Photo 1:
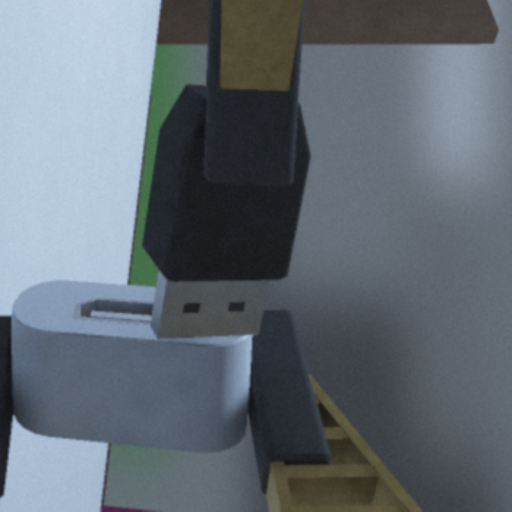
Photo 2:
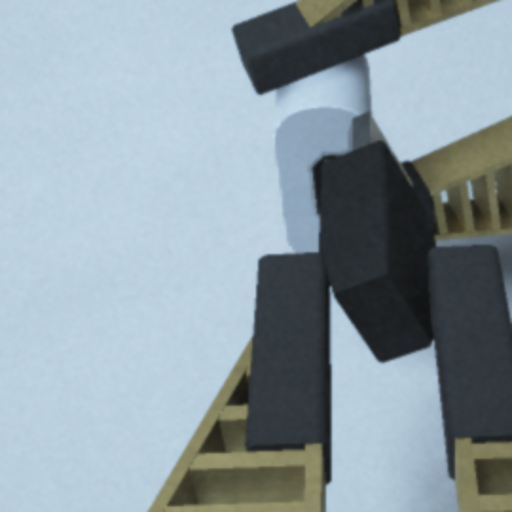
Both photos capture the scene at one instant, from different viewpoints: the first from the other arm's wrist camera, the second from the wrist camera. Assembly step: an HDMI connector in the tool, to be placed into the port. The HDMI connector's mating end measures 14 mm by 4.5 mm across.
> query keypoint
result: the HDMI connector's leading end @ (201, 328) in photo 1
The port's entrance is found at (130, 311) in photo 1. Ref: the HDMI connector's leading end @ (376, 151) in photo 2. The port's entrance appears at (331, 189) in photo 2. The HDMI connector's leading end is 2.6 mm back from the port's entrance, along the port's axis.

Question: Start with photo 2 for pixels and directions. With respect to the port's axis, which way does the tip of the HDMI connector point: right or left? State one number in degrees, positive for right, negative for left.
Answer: 1.1
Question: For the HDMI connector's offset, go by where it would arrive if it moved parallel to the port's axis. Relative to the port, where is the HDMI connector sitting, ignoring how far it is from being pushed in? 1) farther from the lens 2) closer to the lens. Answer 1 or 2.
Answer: 2
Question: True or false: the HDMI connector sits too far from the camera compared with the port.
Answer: False
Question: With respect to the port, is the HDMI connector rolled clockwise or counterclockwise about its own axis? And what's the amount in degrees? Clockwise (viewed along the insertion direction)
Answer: 23.6 deg counterclockwise
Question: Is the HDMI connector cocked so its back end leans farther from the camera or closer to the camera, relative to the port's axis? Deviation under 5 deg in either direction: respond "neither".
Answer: Closer
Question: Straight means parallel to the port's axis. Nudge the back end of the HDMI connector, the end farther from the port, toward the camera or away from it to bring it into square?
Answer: Away from it
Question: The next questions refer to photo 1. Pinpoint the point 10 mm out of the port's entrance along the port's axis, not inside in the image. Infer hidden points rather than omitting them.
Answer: (132, 245)
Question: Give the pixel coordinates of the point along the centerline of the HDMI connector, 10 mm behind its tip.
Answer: (214, 256)
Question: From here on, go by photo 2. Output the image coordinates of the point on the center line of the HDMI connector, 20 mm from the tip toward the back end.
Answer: (380, 251)
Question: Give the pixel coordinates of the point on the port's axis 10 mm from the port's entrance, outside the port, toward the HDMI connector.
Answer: (331, 241)
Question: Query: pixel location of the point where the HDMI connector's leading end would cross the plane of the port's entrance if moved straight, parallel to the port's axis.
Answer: (376, 139)
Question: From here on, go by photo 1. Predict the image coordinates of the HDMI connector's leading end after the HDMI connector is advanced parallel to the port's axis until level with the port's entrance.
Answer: (201, 346)
